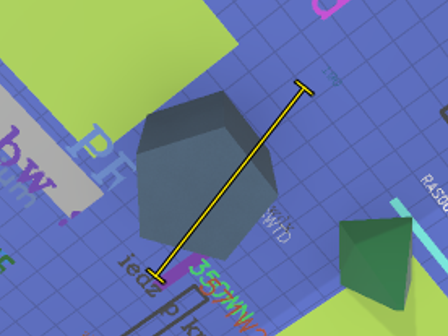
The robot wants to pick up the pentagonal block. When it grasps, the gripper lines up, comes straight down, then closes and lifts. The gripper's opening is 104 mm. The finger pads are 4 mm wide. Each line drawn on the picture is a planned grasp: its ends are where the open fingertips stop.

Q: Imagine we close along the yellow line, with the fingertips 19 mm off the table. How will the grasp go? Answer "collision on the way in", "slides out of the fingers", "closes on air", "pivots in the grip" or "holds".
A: holds
